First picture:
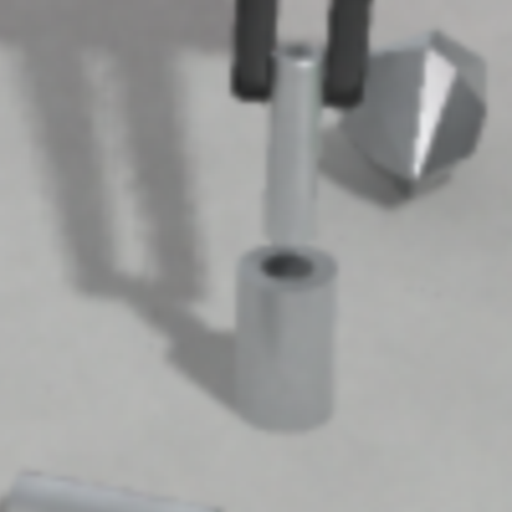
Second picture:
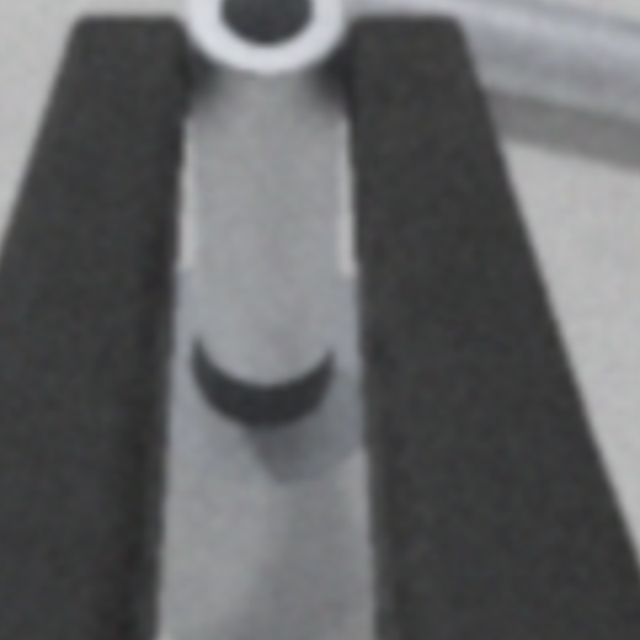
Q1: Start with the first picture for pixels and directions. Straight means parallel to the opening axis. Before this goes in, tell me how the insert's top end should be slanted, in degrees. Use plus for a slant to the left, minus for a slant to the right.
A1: +2°
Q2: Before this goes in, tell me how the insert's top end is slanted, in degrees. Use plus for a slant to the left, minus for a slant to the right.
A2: -2°
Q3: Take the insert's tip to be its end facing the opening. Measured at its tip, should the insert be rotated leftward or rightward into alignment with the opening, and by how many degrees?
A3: Rightward, 2°
